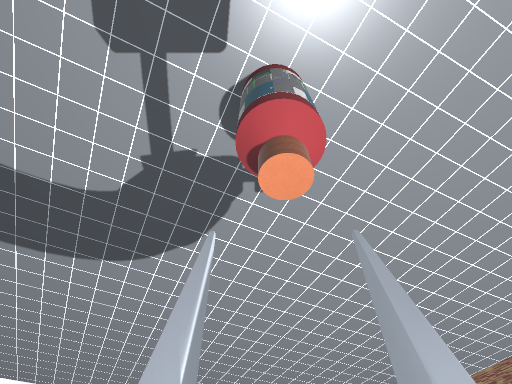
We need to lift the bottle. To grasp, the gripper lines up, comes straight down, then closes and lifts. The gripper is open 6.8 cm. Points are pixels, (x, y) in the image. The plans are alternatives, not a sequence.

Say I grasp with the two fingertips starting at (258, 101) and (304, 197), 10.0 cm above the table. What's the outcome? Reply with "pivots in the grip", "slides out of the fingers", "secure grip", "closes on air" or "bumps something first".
secure grip

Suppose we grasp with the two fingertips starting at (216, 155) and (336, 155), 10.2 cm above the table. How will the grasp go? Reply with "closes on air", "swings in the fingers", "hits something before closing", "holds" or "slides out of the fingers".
holds

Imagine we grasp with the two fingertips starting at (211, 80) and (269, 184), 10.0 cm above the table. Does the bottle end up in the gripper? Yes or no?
No

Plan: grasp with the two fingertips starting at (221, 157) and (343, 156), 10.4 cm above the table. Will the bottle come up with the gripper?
Yes.

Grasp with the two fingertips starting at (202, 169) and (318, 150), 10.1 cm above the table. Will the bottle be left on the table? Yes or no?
No

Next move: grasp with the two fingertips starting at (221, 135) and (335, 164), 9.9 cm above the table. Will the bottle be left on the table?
No

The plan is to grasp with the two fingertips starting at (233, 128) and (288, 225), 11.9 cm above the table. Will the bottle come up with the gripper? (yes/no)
no

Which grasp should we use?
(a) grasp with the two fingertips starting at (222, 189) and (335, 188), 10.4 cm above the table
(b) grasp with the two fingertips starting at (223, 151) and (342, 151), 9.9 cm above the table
(b)
